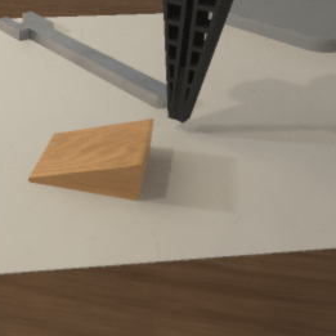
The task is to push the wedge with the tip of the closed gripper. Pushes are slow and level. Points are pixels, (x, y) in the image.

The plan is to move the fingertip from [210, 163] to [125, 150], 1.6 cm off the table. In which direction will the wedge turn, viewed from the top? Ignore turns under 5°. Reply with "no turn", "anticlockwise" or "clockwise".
no turn
